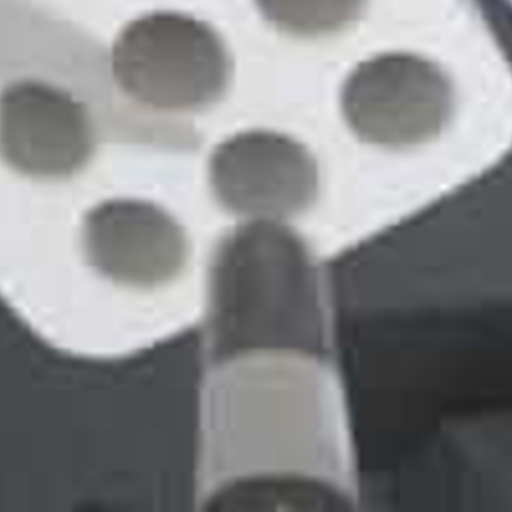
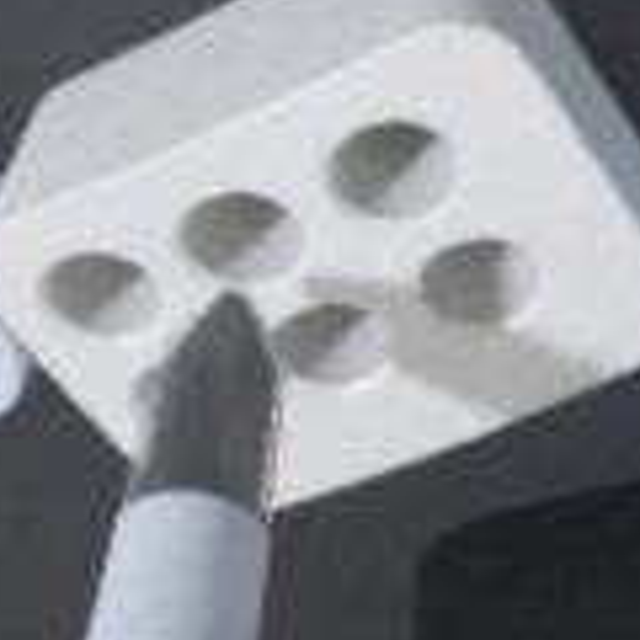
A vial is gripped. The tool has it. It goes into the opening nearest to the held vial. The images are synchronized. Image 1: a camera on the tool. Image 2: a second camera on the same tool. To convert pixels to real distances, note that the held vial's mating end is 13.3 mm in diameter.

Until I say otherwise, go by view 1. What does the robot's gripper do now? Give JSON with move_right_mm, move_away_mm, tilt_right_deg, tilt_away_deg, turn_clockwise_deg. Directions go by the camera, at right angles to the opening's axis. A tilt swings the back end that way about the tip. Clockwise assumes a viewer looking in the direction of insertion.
{"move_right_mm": -0.1, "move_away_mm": 0.3, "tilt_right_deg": 0, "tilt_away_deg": 0, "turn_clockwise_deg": 0}
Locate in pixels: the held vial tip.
(262, 215)
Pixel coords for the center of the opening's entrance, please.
(259, 179)
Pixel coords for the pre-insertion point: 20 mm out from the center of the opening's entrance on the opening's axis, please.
(263, 261)
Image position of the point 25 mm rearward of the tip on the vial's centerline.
(267, 331)
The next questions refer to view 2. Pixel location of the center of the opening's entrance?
(244, 245)
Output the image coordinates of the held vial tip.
(235, 296)
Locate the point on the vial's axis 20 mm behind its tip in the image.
(214, 416)
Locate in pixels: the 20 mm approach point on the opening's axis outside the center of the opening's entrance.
(225, 354)
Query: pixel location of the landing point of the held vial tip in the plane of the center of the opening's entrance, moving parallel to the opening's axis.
(243, 247)
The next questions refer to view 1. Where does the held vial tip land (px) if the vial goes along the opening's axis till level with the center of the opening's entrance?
(260, 178)
